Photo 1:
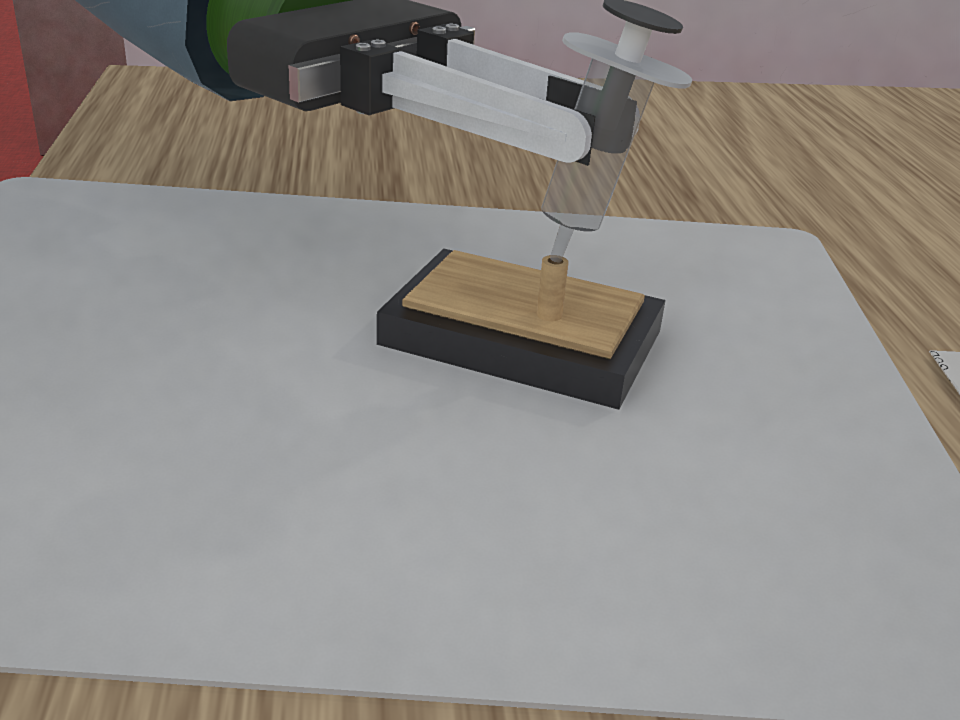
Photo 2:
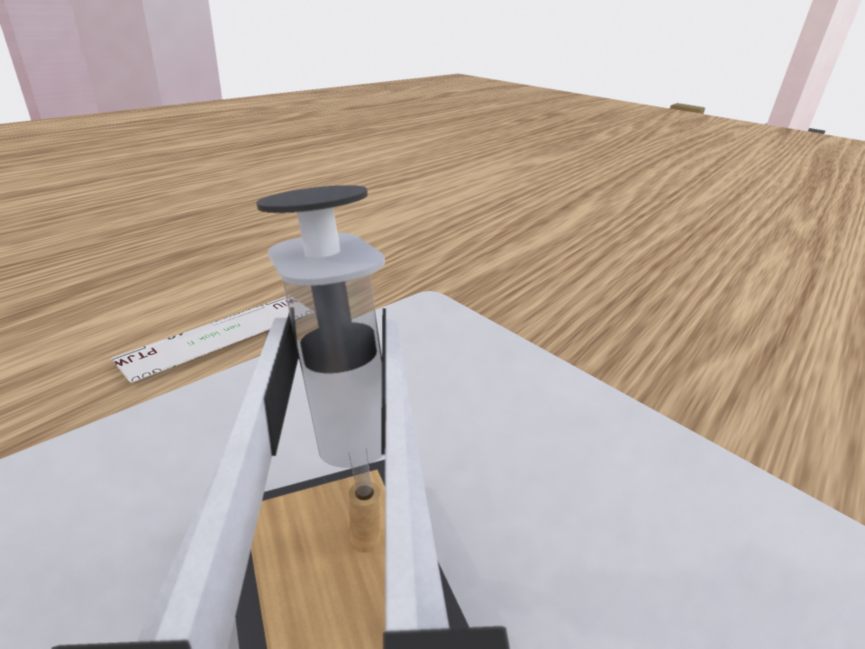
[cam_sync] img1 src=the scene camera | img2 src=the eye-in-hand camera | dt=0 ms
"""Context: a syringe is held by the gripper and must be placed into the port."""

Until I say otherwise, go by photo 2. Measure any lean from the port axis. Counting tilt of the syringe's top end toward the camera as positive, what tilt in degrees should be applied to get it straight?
10°
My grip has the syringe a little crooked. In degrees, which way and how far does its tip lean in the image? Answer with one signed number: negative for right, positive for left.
-7°
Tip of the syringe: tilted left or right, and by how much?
Right by 7°
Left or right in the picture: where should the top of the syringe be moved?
Right
